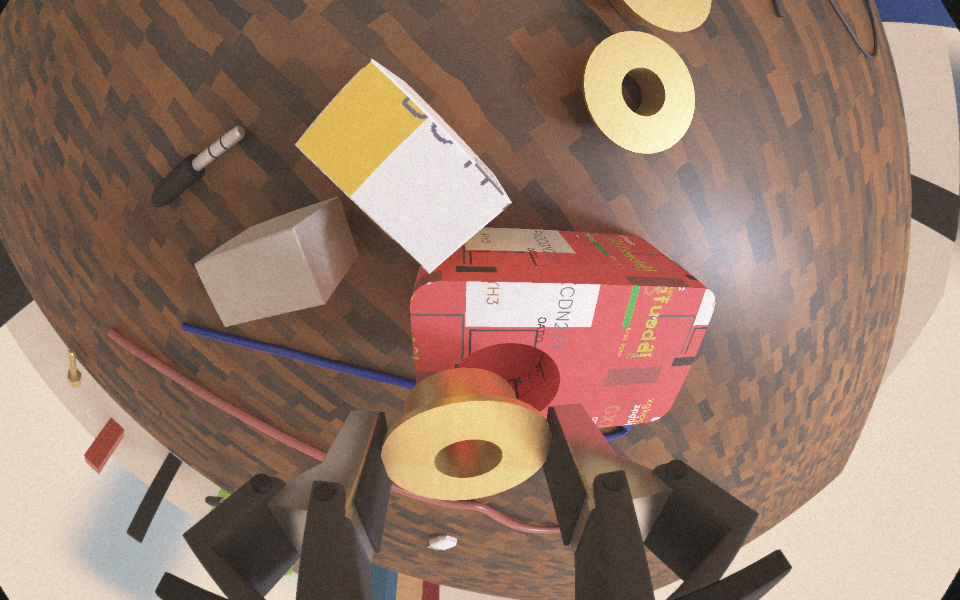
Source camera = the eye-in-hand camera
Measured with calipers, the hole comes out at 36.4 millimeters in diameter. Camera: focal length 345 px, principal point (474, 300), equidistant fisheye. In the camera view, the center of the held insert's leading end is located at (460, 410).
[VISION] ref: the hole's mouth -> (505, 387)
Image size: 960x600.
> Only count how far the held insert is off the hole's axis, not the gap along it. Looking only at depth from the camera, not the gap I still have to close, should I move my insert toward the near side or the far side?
Toward the far side.
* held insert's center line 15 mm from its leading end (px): (467, 450)
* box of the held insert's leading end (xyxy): [404, 367, 515, 444]
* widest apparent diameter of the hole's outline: 111 px
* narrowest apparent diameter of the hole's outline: 80 px
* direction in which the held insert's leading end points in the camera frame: [-0.14, -0.48, 0.86]

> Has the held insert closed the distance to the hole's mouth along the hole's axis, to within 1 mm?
no
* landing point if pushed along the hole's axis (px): (460, 383)
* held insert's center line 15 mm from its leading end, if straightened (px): (460, 451)
